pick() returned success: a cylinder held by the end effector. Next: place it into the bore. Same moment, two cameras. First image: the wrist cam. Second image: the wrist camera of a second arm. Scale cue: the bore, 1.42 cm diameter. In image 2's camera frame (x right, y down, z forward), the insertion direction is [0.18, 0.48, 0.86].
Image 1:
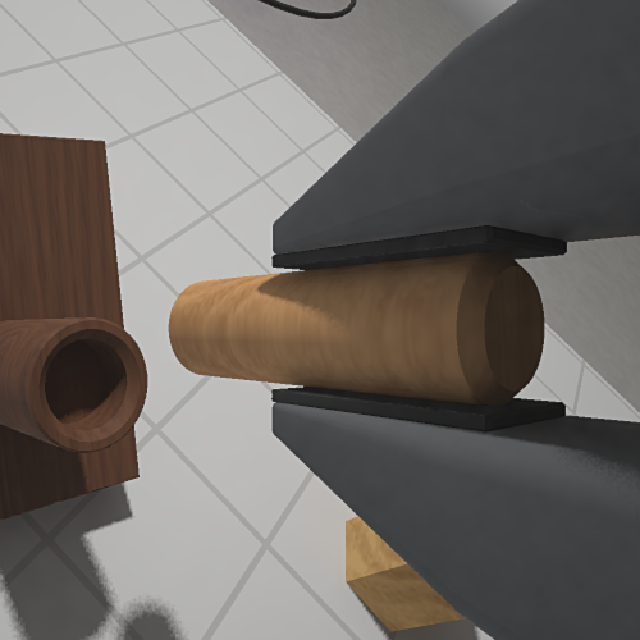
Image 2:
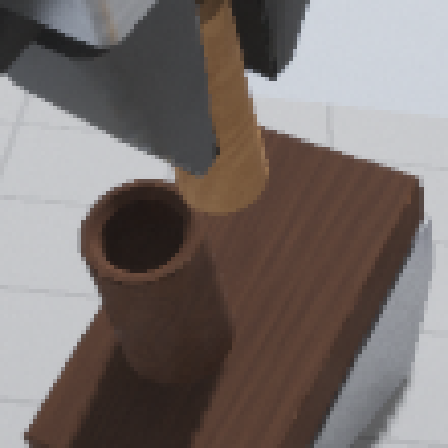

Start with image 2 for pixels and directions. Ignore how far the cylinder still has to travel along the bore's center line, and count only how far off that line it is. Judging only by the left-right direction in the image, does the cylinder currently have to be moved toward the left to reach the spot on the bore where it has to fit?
Yes
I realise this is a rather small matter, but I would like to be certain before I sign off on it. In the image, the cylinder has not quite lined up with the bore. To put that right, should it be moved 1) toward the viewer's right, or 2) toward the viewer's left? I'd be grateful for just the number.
2
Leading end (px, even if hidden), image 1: (200, 328)
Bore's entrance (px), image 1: (92, 385)
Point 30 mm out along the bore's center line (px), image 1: (219, 407)
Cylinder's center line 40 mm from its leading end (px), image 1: (466, 328)
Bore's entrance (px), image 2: (140, 230)
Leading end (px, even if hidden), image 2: (224, 181)
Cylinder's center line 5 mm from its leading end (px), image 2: (219, 162)
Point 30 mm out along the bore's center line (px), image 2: (99, 117)
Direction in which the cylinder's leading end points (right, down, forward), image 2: [0.18, 0.48, 0.86]
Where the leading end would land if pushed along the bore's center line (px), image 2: (234, 220)
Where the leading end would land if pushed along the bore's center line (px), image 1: (160, 328)
